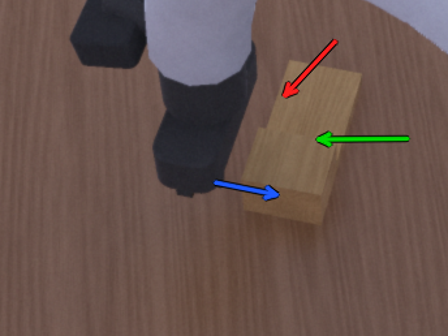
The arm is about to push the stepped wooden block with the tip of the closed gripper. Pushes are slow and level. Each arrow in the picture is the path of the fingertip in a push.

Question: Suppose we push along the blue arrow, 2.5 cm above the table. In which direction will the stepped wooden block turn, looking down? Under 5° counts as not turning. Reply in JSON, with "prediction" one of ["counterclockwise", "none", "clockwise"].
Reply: {"prediction": "counterclockwise"}
